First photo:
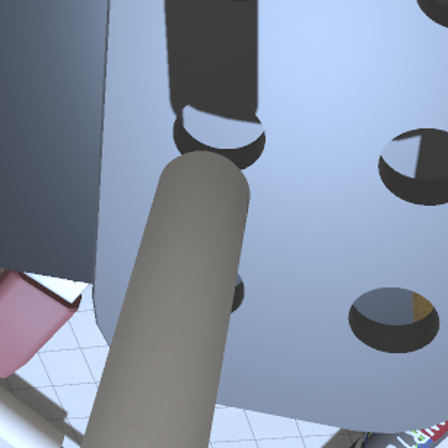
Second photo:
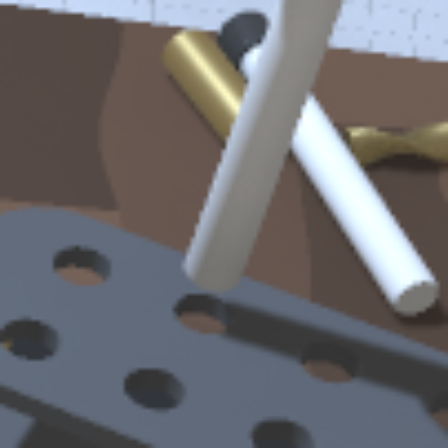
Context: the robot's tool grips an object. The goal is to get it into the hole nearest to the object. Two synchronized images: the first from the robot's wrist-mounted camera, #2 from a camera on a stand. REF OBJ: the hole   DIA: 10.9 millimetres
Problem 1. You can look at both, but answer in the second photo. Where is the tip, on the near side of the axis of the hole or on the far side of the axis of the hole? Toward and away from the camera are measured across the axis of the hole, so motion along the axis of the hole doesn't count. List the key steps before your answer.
The second photo: tip at (211,274), hole at (204,313)
The first photo: tip at (205,186), hole at (218,136)
Let g be the gap along the axis, d the offset away from the second photo's camera, and s the offset to the right in the second photo
s ≈ -0.5 mm
In the second photo it looks 7.1 mm out along the axis: 0.76 g + 0.65 d = 7.1
In the first photo it looks -0.5 mm across the axis (right is positive): -0.97 d - 0.26 s = -0.5
Solving: g = 8.8 mm, d = 0.6 mm
Answer: far side
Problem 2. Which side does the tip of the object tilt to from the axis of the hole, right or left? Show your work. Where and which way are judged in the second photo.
Tip at (211,274)
50 mm back along its center line: (289,60)
If it were straight, that would be at (268,56)
The difference has a component of 21.4 px right
At about 6.08 px/mm, that's 21.4 / 6.08 = 3.5 mm
Its back end leans asin(3.5 / 50) = 4° that way, so its tip points left
Answer: left
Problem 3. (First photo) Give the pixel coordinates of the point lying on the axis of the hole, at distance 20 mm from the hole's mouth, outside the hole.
(198,248)
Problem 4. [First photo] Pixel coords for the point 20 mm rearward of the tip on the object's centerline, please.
(178,301)
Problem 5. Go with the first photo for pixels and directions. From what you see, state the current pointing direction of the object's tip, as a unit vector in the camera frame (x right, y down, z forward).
[0.24, -0.41, 0.88]
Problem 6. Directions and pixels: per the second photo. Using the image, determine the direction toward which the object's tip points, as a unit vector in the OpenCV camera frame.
[-0.09, 0.72, 0.69]
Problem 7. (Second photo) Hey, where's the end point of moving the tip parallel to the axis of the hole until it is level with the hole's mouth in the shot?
(202,310)
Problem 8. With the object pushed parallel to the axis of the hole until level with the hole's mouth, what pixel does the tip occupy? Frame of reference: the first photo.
(213,139)
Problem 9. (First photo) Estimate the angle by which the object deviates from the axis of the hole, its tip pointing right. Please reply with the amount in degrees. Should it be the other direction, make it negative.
1
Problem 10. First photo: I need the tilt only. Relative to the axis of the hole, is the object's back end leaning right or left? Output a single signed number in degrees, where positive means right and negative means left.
-1
